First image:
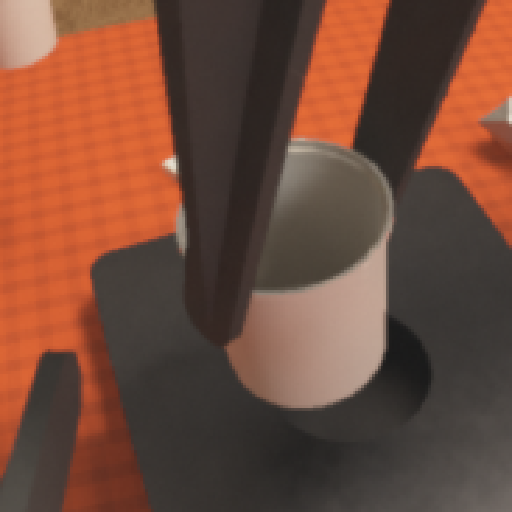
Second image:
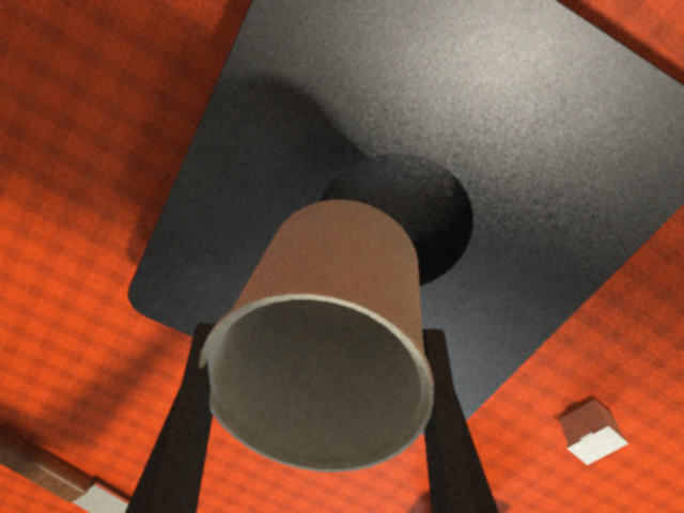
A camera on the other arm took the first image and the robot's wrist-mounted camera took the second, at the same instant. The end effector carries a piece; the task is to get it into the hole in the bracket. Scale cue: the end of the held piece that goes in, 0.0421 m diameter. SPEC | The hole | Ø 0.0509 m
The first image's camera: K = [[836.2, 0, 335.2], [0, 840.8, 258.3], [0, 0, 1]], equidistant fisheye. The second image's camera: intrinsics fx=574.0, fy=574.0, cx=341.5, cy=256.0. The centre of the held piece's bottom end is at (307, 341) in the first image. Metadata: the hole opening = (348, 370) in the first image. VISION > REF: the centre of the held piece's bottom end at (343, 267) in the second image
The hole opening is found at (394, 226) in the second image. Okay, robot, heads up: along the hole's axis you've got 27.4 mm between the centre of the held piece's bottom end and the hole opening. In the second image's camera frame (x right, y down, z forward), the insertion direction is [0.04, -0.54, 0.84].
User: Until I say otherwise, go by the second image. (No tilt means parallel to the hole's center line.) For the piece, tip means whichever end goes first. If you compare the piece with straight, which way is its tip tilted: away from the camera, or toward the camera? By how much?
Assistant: Away from the camera, 2 degrees
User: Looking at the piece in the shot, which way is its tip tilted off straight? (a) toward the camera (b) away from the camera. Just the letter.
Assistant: b
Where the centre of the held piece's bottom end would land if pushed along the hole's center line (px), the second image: (346, 220)
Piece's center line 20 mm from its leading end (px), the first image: (298, 294)
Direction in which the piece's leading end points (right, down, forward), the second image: [0.12, -0.50, 0.85]
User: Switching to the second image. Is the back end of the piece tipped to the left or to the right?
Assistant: left
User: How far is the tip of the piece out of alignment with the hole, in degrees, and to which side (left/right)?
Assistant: 5 degrees, right
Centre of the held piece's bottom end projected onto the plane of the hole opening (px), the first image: (309, 399)
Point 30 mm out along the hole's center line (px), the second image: (397, 279)
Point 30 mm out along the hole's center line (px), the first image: (348, 305)
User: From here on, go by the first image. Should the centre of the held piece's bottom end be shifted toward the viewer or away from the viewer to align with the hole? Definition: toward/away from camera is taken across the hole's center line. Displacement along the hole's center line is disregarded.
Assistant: Away
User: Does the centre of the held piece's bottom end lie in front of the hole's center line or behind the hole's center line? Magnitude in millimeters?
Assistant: 10.4 mm in front
